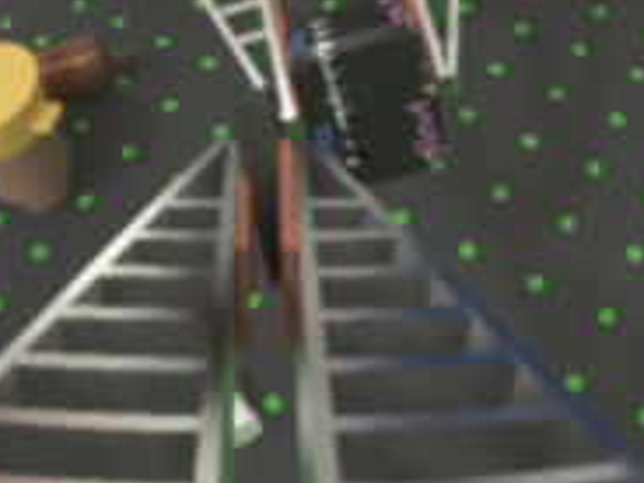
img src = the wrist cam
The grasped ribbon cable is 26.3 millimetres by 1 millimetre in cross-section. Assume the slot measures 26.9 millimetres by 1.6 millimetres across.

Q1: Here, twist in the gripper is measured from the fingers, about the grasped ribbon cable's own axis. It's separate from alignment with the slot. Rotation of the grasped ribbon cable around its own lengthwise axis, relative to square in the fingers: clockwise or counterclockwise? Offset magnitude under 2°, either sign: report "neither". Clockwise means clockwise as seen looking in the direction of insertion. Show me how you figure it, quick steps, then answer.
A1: Across its tip, its midline runs from (272, 81) to (301, 209)
Square in the fingers, that would run from (287, 80) to (287, 211)
So it's rolled about 13° counterclockwise
Final answer: counterclockwise

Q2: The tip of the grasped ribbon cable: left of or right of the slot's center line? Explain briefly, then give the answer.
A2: Tip at (287, 146), slot at (350, 118)
Gap along the axis ≈ 9.6 mm
Pushed straight in, it lands at (285, 120)
Its miss has a component of 65.0 px left
Scale that way ≈ 4.84 px/mm
Offset = 65.0 / 4.84 = 13.4 mm
Final answer: left

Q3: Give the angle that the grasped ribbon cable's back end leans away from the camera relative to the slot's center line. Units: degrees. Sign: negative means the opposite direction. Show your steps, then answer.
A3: Tip at (287, 146)
30 mm back along its center line: (268, 173)
If it were straight, that would be at (294, 245)
The difference has a component of 63.3 px toward the camera
At about 4.84 px/mm, that's 63.3 / 4.84 = 13.1 mm
Its back end leans asin(13.1 / 30) = 26° that way, so its tip points away from the camera
Final answer: -26

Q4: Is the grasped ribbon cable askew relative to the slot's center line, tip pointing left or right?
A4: right

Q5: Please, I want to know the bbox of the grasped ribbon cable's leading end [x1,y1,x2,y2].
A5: [270, 81, 304, 210]
